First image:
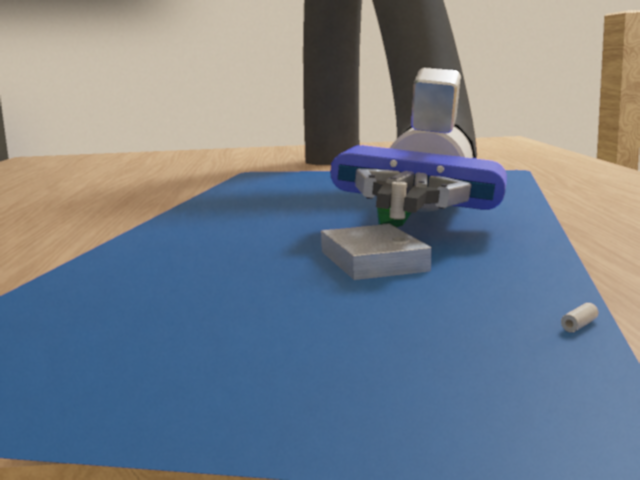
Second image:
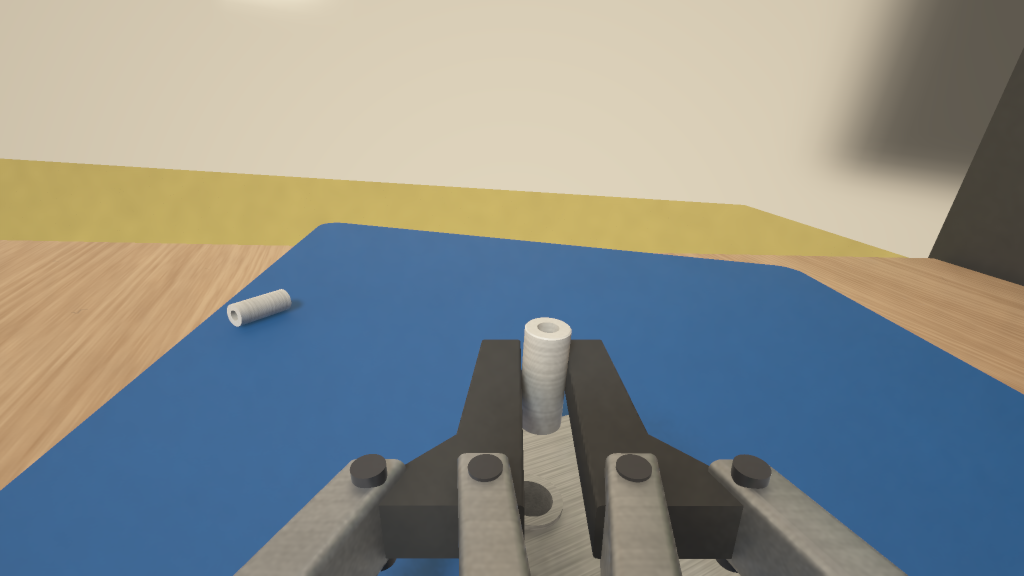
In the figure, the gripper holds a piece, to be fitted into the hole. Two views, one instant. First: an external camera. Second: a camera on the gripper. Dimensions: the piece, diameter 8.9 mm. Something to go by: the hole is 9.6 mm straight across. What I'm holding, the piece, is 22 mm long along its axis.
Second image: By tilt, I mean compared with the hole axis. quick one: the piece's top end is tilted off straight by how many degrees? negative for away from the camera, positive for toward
+2.5°

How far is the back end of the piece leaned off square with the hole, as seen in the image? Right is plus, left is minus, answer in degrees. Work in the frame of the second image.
-3.4°

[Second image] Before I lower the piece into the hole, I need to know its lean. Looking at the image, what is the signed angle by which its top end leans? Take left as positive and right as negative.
3.4°

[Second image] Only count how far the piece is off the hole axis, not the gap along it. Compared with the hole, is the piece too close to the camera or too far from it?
Too far

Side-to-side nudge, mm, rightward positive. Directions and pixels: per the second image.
1 mm

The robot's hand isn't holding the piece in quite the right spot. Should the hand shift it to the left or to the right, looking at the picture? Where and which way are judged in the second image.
It should shift it to the right.
